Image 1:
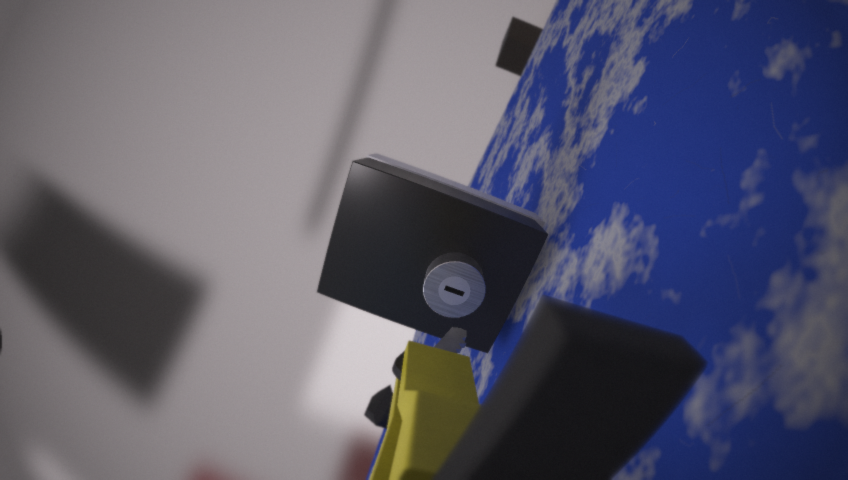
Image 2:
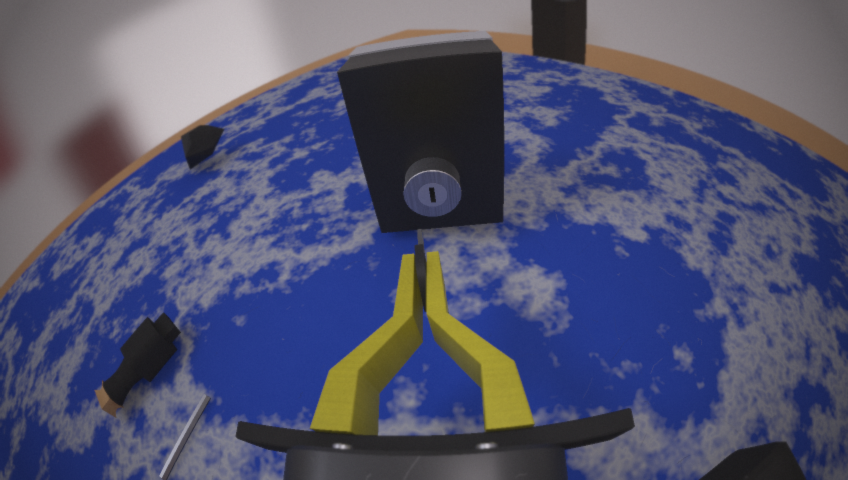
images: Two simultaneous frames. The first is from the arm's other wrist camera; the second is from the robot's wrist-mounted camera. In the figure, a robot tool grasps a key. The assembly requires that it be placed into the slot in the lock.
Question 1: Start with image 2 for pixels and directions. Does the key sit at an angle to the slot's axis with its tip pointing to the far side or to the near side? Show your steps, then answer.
If it were straight, the key would be seen about 43° from end-on
It's seen about 23° from end-on
Its rear end leans 43 - 23 = 20° to the near side, so its tip points to the far side
So: Far side

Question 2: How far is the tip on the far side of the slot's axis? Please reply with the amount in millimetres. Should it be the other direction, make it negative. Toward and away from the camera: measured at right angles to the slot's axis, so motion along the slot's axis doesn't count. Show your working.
Image 2: tip at (420, 235), slot at (432, 195)
Image 1: tip at (462, 331), slot at (454, 290)
Let g be the gap along the axis, d the offset away from image 2's camera, and s the offset to the right in image 2
s ≈ -5.5 mm
In image 2 it looks 18.6 mm out along the axis: 0.59 g + 0.8 d + 0.02 s = 18.6
In image 1 it looks 3.6 mm across the axis (right is positive): 0.87 d + 0.49 s = 3.6
Solving: g = 21.9 mm, d = 7.2 mm
So: 7.2

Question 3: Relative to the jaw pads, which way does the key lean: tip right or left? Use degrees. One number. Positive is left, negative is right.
6

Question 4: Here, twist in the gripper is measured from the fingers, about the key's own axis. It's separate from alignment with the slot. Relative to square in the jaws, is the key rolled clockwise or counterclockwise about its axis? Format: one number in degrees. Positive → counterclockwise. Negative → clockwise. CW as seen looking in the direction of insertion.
1

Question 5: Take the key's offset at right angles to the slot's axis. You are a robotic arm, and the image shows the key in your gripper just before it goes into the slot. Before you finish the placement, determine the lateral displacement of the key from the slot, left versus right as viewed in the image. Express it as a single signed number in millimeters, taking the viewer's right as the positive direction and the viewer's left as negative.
-5.5 mm

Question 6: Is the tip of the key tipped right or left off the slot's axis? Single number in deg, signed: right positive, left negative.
-3

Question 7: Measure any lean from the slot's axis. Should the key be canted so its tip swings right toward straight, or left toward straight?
Right
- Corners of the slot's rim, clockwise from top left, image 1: (445, 285), (464, 291), (462, 296), (443, 289)
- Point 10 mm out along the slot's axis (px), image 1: (454, 300)
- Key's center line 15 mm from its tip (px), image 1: (452, 344)
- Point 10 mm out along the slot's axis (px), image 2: (432, 207)
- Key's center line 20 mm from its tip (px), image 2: (422, 254)
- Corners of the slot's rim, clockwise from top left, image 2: (428, 187), (434, 187), (436, 202), (431, 202)
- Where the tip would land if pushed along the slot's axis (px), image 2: (421, 206)
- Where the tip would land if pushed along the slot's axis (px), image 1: (461, 306)

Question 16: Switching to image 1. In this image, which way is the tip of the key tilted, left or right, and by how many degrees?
Right, 16 degrees

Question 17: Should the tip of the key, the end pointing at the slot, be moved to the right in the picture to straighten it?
No
